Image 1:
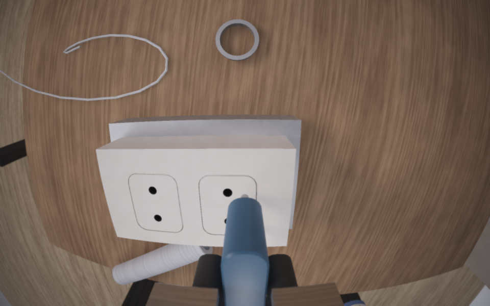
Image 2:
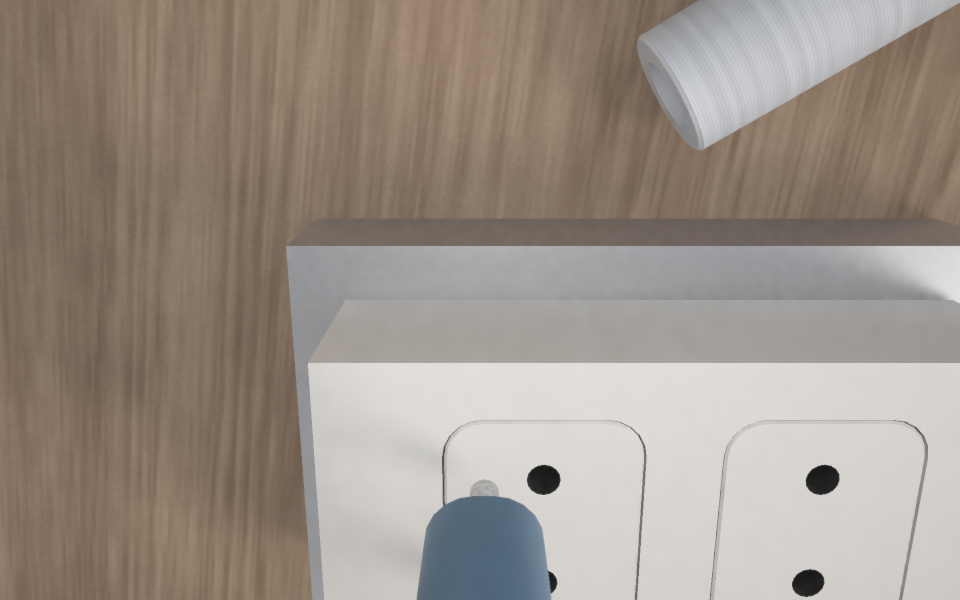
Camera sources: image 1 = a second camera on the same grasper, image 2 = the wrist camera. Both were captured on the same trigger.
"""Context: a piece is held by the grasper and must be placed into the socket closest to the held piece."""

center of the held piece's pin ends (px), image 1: (244, 212)
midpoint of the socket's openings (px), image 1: (228, 207)
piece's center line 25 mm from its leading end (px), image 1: (244, 241)
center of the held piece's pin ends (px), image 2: (484, 545)
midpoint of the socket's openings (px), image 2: (542, 532)
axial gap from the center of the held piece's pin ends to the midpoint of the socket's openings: 4.2 mm
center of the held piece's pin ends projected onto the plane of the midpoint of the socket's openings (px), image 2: (484, 529)
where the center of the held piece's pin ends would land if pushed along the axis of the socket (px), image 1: (244, 208)
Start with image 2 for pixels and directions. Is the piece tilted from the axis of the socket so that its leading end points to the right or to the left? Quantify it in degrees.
0 degrees
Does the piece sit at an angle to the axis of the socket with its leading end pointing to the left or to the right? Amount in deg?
0 degrees
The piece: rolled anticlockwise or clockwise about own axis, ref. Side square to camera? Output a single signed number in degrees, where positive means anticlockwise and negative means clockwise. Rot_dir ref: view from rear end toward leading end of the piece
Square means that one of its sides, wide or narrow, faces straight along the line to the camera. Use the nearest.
0
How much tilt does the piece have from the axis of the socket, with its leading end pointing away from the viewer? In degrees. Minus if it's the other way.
+1
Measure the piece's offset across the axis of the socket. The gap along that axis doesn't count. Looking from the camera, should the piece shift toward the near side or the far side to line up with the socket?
Far side
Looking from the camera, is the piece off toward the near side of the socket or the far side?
Near side
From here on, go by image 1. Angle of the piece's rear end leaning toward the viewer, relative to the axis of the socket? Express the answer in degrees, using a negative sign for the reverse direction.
-1
